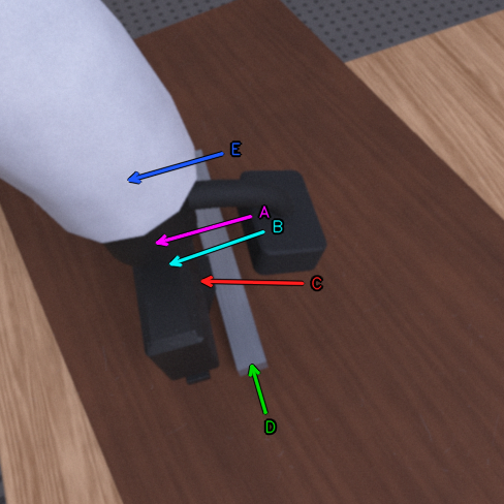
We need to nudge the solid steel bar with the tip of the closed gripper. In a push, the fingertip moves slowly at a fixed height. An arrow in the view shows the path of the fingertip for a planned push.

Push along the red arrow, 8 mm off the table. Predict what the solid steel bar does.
It slides, and turns clockwise by about 20° (seen from above).
